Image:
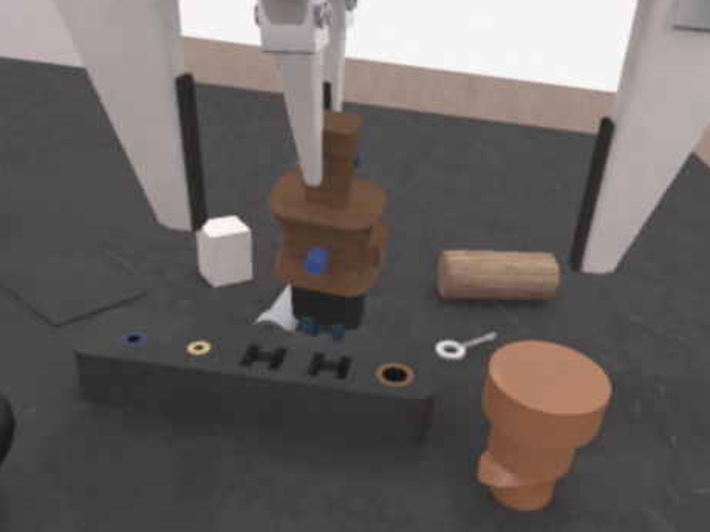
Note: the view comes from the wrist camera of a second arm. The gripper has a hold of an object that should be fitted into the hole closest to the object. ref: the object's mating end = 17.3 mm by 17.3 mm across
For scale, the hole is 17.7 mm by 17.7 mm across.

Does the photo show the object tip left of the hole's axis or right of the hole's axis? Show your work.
Tip at (328, 327), hole at (329, 365)
Gap along the axis ≈ 22.8 mm
Pushed straight in, it lands at (326, 370)
Its miss has a component of 3.2 px left
Scale that way ≈ 2.25 px/mm
Offset = 3.2 / 2.25 = 1.4 mm
Answer: Left

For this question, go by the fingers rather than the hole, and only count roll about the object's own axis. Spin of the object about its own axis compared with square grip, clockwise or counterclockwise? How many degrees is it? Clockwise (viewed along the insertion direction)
Clockwise, 4 degrees

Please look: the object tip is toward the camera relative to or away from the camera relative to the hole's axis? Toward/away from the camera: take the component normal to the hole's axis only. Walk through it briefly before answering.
Tip at (328, 327), hole at (329, 365)
Gap along the axis ≈ 22.8 mm
Pushed straight in, it lands at (326, 370)
Its miss has a component of 5.1 px toward the camera
Scale that way ≈ 1.32 px/mm
Offset = 5.1 / 1.32 = 3.9 mm
Answer: Toward

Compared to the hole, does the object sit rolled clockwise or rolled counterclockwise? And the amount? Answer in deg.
Clockwise, 4 degrees

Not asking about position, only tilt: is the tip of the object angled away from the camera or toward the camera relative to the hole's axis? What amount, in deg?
Away, 14 degrees

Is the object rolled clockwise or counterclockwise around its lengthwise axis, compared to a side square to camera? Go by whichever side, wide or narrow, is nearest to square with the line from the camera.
Clockwise
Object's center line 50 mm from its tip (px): (328, 235)
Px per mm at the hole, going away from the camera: 1.3
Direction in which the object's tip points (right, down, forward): [-0.11, 0.70, 0.71]
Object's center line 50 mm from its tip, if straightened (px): (332, 219)
